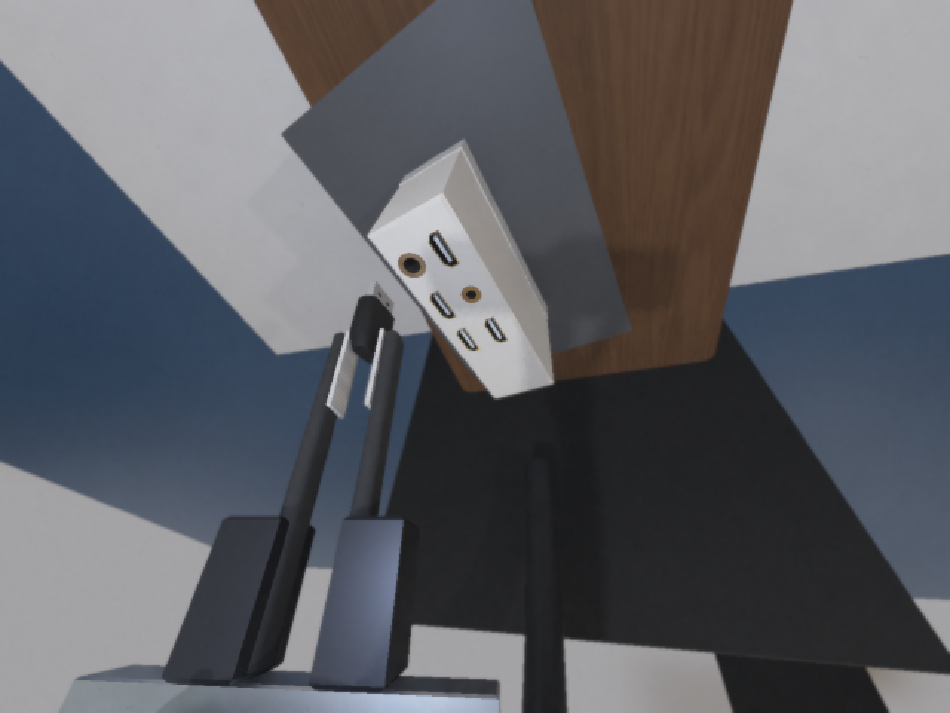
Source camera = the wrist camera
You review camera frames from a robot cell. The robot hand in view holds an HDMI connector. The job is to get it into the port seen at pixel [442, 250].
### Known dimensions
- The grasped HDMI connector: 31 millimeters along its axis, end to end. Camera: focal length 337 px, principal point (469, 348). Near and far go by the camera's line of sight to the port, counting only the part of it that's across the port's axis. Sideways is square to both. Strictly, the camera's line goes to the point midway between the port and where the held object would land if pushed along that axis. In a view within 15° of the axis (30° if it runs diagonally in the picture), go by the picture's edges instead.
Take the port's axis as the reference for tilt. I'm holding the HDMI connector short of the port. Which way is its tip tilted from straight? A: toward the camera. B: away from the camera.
A

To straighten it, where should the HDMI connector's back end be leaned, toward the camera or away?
It should be leaned toward the camera.

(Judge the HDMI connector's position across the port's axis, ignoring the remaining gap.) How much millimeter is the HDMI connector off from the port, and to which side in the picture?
16.0 mm to the left

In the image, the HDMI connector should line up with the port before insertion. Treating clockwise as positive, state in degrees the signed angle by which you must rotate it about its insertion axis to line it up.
-9°

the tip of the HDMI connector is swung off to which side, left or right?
left

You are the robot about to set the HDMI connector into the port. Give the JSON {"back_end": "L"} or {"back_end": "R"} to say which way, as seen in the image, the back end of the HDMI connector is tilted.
{"back_end": "R"}

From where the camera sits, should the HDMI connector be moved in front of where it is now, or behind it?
in front

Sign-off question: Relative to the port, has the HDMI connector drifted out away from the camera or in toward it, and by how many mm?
Out away from the camera, 29.8 mm

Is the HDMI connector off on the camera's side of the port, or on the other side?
the other side
